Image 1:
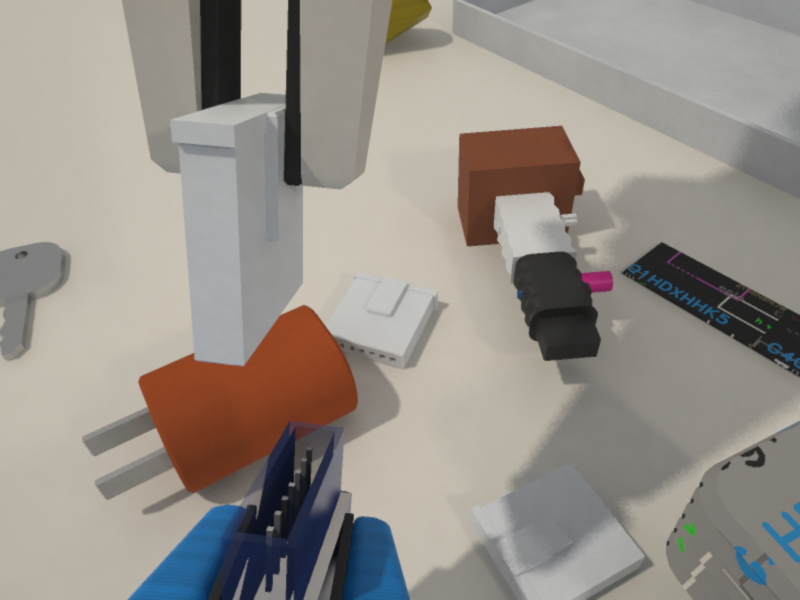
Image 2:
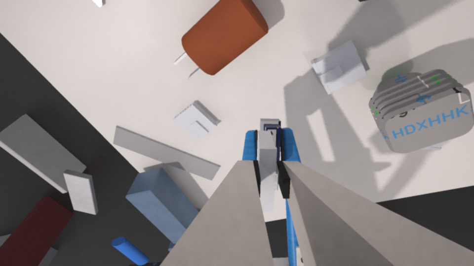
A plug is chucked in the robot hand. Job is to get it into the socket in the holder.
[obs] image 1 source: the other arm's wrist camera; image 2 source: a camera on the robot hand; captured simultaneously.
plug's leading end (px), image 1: [256, 318]
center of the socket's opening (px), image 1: [292, 474]
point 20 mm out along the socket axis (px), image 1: [297, 328]
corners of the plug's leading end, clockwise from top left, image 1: [265, 281], [302, 285], [244, 368], [194, 362]
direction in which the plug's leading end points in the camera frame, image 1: [-0.06, 0.91, 0.40]
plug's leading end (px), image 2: [263, 155]
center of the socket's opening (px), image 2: [272, 151]
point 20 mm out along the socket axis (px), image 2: [276, 163]
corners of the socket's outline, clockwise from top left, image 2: [267, 129], [278, 129], [276, 173], [266, 173]
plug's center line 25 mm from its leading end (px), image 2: [266, 181]
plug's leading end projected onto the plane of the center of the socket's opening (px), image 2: [260, 145]
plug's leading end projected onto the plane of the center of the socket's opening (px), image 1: [254, 453]
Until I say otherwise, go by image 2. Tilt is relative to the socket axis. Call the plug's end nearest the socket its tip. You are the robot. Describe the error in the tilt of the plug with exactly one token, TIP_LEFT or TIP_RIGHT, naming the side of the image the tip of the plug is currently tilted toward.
TIP_RIGHT
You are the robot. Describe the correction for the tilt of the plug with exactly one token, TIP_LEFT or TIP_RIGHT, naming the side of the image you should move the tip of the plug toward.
TIP_LEFT
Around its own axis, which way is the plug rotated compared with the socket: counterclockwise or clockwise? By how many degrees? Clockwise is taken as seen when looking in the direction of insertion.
0°
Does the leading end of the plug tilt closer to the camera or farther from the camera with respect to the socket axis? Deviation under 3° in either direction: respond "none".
closer
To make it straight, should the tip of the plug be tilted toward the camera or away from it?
The tip should be tilted 6° away from the camera.
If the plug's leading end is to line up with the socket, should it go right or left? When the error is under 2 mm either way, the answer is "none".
right
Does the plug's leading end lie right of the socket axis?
no
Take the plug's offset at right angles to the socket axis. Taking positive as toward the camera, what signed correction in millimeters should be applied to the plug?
-5.2 mm
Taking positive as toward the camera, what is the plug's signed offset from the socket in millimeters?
+5.2 mm
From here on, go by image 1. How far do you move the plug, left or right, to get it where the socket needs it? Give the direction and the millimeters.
4.9 mm right
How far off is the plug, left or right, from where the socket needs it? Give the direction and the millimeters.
4.9 mm left
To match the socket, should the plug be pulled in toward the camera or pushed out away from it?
Pulled in
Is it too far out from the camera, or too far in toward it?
Too far out from the camera, 5.1 mm.
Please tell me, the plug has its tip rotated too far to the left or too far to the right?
Too far to the right.
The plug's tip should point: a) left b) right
a
